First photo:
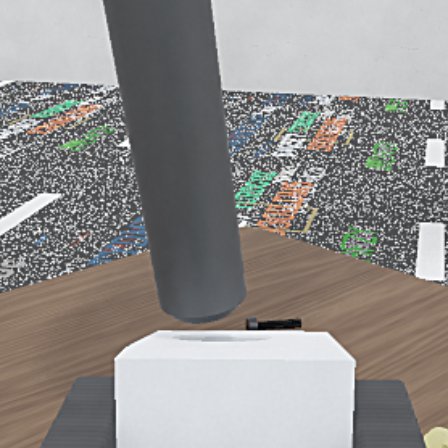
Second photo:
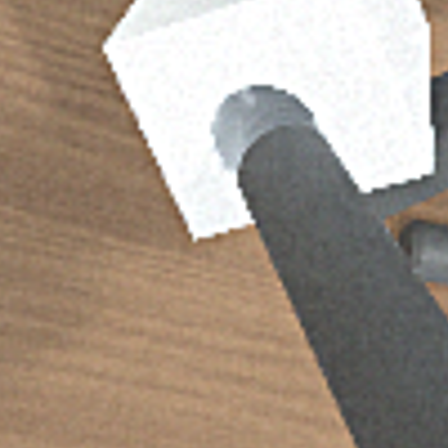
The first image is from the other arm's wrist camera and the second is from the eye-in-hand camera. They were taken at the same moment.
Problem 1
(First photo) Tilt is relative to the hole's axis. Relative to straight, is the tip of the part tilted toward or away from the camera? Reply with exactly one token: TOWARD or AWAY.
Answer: AWAY
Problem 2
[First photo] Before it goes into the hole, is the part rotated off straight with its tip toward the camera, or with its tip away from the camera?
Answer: It's rotated with its tip away from the camera.
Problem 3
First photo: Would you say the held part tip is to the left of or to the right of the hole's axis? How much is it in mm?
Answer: left, 2.6 mm
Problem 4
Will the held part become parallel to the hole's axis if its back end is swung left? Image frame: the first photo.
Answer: no
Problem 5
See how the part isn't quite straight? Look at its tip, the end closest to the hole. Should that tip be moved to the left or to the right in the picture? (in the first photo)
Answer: Left
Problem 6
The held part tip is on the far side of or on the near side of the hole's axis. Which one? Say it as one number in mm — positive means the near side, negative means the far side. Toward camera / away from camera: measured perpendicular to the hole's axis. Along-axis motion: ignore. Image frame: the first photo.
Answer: 2.3
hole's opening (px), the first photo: [222, 337]
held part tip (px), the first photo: [204, 309]
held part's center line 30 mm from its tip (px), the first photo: [172, 96]
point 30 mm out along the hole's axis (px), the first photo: [223, 130]
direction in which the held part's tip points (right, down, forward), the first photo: [0.14, 0.83, 0.54]
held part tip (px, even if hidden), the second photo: [283, 163]
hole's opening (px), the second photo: [263, 135]
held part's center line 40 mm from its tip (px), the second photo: [399, 372]
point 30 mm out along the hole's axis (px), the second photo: [220, 283]
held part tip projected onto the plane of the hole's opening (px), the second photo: [287, 145]
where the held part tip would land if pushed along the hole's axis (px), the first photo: [204, 338]
